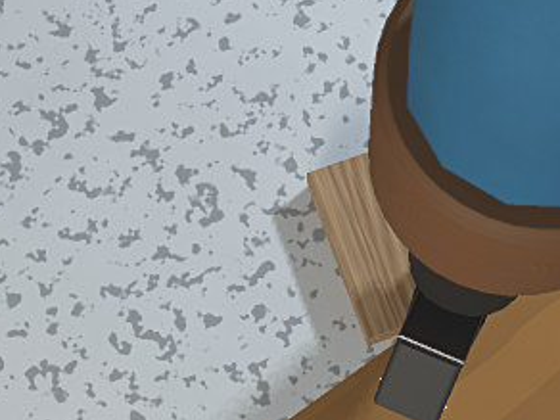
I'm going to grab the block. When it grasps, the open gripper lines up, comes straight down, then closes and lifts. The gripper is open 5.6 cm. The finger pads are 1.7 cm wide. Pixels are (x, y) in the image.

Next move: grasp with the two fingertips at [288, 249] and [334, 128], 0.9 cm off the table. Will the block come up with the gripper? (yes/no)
no
